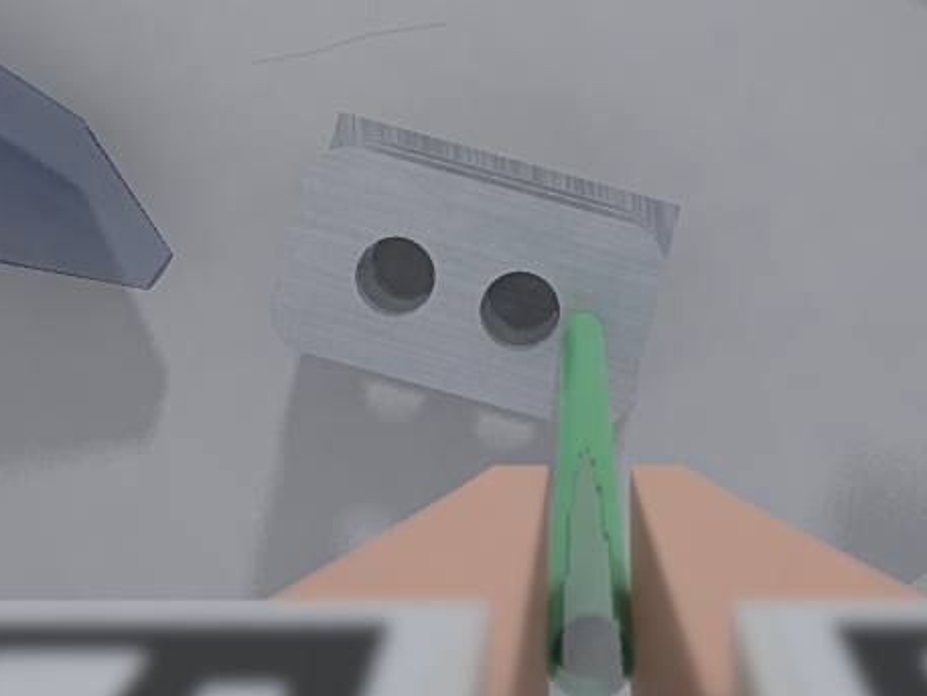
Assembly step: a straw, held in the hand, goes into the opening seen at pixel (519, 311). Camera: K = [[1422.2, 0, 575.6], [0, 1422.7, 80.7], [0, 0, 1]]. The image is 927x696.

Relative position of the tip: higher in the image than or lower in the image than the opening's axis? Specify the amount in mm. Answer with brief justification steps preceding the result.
Tip at (582, 332), opening at (519, 311)
Gap along the axis ≈ 0.9 mm
Pushed straight in, it lands at (582, 331)
Its miss has a component of 19.7 px down in the image
Scale that way ≈ 6.54 px/mm
Offset = 19.7 / 6.54 = 3.0 mm
=> lower, 3.0 mm
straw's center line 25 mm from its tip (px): (583, 364)
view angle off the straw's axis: 10 degrees
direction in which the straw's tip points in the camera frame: [0.00, 0.00, 1.00]
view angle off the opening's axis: 9 degrees
